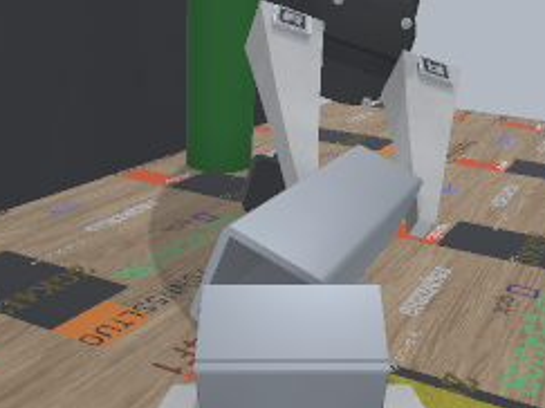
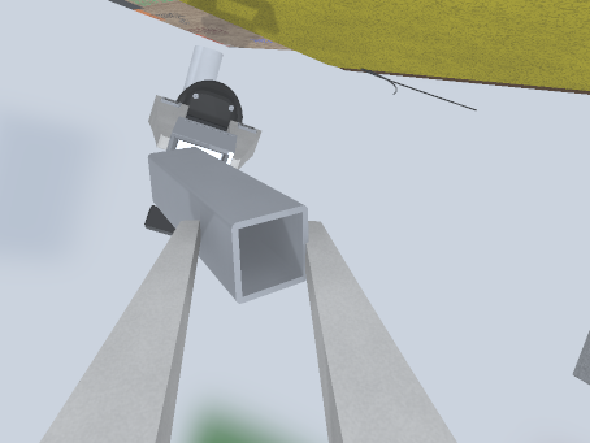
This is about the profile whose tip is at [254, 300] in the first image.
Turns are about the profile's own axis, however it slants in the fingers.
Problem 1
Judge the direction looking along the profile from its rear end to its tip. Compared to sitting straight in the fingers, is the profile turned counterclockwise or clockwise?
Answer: Counterclockwise
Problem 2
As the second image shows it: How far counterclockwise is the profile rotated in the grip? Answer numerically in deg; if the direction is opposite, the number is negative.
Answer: 4
